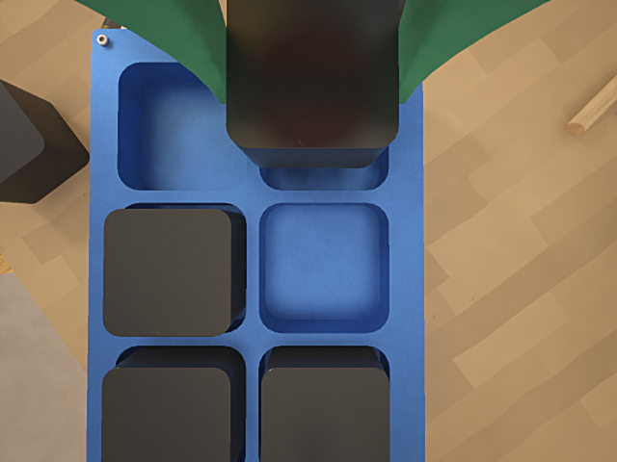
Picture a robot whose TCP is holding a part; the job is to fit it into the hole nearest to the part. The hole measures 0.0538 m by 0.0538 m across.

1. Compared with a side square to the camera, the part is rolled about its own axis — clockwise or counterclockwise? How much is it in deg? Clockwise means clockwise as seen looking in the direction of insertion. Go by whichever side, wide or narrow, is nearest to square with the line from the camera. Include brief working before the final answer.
Across its bottom, its midline runs from (249, 105) to (375, 105)
Square to the camera, that would run from (249, 105) to (375, 105)
So it's rolled about 0°
Answer: 0°
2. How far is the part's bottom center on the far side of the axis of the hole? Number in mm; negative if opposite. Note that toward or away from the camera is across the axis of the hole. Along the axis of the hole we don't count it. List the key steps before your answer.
Bottom at (312, 105), hole at (324, 126)
Gap along the axis ≈ 9.9 mm
Pushed straight in, it lands at (312, 117)
Its miss has a component of 8.2 px away from the camera
Scale that way ≈ 2.39 px/mm
Offset = 8.2 / 2.39 = 3.4 mm
Answer: 3.4
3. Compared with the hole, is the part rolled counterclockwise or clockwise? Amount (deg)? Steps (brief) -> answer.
Across its bottom, its midline runs from (249, 105) to (375, 105)
Matched to the hole, that would run from (249, 105) to (375, 105)
So it's rolled about 0°
Answer: 0°
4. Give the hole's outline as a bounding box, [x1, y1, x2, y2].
[259, 62, 389, 190]
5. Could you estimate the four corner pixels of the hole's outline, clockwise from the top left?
(259, 62), (388, 62), (389, 190), (259, 190)
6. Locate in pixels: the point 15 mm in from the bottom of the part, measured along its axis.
(312, 81)
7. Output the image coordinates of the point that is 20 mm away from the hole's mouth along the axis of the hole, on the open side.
(326, 101)
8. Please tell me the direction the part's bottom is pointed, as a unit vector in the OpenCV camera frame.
[0.00, 0.01, 1.00]
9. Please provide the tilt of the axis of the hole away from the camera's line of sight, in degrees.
22
